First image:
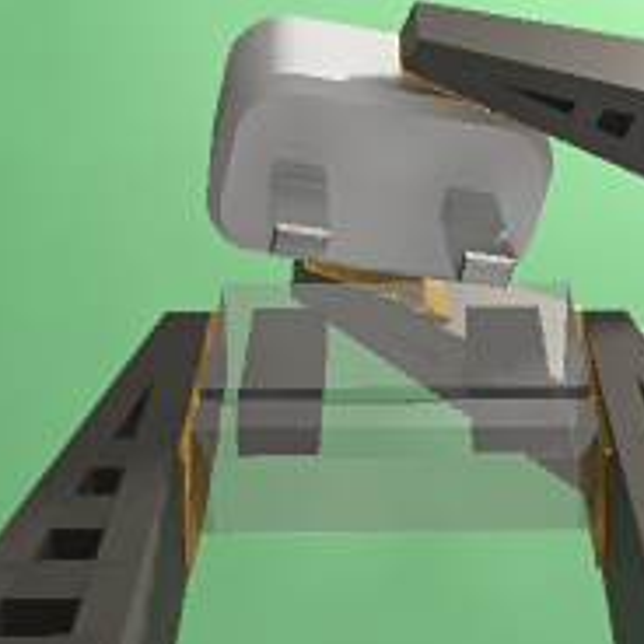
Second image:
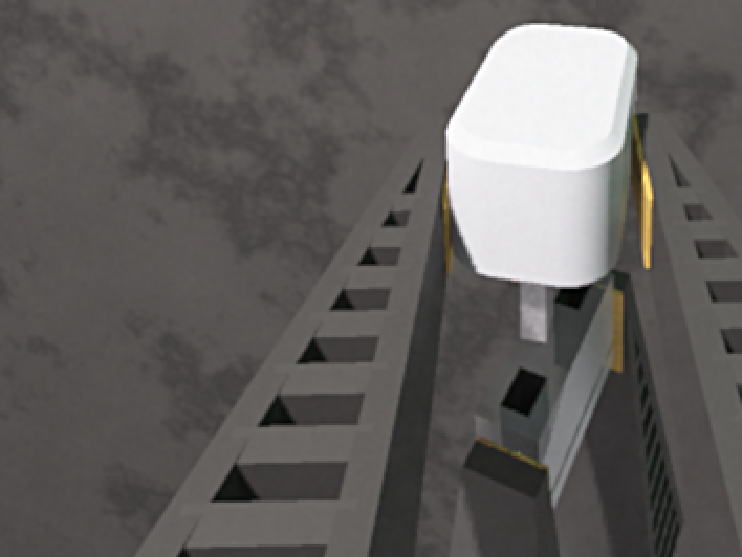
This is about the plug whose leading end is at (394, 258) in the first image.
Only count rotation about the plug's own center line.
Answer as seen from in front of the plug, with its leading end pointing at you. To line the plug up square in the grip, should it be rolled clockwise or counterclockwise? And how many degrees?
11° clockwise
